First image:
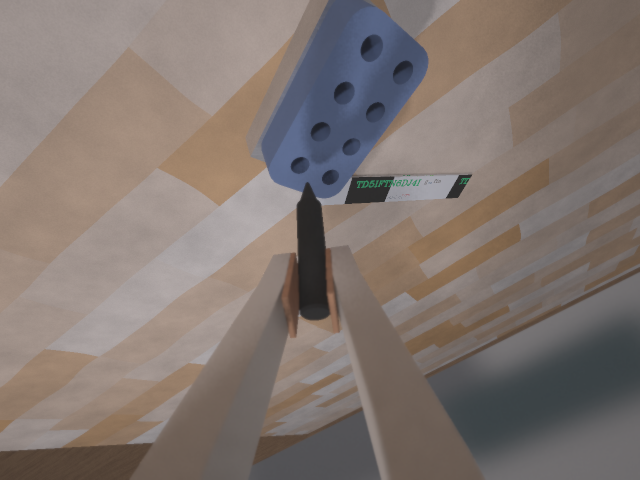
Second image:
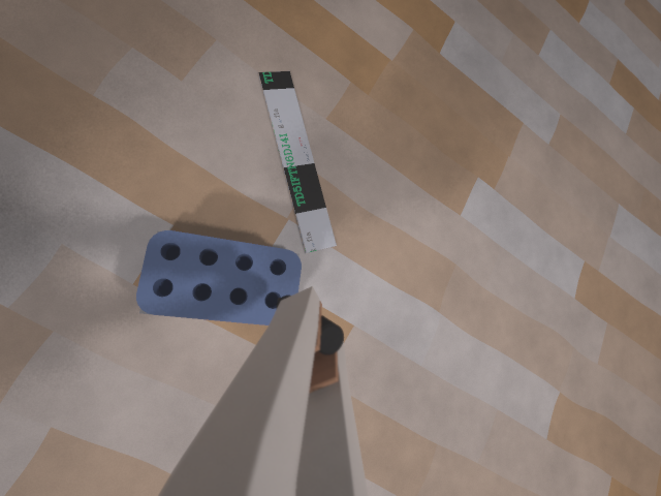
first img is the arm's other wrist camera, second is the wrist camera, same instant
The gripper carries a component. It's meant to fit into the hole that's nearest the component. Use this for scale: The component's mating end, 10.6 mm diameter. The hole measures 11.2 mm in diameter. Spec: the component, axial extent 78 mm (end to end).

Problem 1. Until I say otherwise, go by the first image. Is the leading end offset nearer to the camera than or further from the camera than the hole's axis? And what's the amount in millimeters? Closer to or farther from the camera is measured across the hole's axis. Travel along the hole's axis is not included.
Further, 1.6 mm
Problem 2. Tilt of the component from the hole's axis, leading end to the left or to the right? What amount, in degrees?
Right, 13°
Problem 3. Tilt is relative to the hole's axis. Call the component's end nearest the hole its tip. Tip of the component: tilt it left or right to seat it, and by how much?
Left by 13°
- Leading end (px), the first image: [307, 183]
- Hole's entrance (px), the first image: [300, 165]
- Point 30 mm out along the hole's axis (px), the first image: [314, 198]
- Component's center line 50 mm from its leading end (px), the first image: [312, 256]
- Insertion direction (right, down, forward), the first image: [-0.29, -0.71, 0.64]
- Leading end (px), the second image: [278, 299]
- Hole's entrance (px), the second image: [273, 300]
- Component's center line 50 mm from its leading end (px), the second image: [306, 321]
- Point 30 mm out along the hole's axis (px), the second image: [279, 301]
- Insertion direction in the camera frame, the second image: [-0.30, 0.13, 0.94]
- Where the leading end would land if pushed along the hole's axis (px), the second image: [275, 299]
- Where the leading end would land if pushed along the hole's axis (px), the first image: [300, 168]
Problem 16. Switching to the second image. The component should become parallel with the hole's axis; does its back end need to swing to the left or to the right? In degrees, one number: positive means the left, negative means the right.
8
